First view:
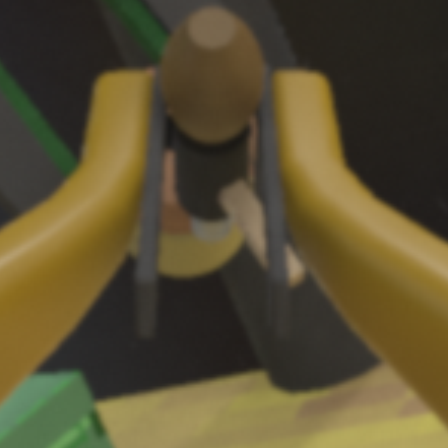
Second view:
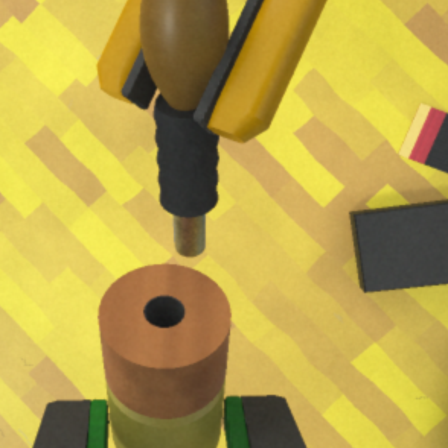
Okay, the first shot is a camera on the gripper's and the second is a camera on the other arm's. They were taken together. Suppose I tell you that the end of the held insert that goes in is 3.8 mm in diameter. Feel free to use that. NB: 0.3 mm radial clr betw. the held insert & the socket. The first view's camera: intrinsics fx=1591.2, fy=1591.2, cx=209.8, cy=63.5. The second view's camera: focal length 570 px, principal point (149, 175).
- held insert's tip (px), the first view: (211, 223)
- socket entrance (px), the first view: (179, 131)
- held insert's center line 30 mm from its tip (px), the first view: (212, 65)
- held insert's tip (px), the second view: (189, 246)
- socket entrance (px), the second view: (164, 311)
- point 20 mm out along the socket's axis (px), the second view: (162, 160)
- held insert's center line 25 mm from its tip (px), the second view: (185, 61)
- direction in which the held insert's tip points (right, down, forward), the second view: [0.06, 0.77, 0.63]
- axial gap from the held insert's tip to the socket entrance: 1 mm
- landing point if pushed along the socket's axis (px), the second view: (189, 250)
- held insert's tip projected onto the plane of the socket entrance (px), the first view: (211, 226)

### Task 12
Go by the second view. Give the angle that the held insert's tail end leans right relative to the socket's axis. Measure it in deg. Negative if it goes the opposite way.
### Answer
-2

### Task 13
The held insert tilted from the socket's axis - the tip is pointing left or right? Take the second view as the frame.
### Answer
right

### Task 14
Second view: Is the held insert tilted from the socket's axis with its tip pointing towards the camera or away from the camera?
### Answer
away

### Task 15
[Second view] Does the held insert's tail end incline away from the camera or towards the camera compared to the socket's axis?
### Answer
towards

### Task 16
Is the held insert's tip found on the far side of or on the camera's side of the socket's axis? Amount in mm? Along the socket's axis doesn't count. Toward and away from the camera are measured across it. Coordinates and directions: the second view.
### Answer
far side, 10 mm
